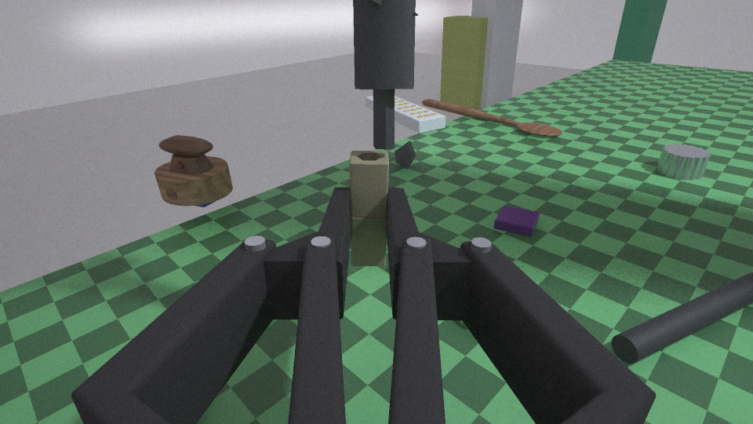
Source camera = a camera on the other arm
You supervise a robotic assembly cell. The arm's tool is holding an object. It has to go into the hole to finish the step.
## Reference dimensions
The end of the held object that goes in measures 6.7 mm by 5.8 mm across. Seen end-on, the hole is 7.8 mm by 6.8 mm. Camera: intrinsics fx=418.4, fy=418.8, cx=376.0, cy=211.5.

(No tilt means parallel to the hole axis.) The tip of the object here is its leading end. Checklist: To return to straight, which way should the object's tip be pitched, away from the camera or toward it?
The tip should be pitched 11° away from the camera.
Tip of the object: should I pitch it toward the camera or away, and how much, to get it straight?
Away, 11°
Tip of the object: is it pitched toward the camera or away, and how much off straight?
Toward, 11°
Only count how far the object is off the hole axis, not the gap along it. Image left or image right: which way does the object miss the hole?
Image right
